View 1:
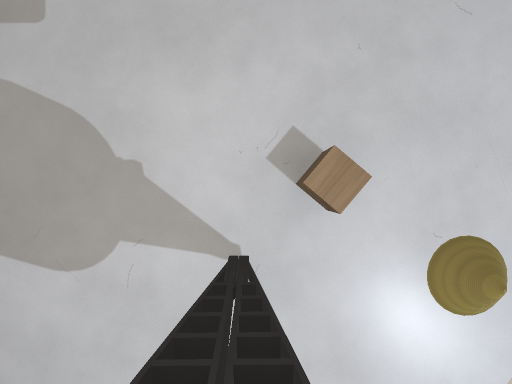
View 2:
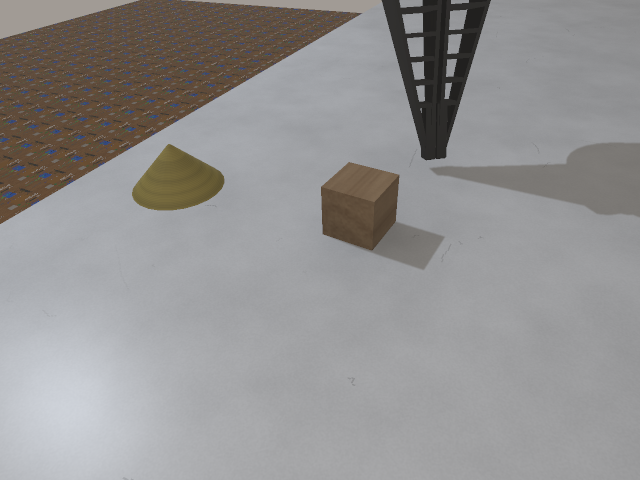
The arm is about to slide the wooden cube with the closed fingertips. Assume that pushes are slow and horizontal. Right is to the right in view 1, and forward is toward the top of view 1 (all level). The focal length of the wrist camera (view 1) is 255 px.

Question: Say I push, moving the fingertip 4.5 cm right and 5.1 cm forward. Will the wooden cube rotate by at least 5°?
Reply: Yes
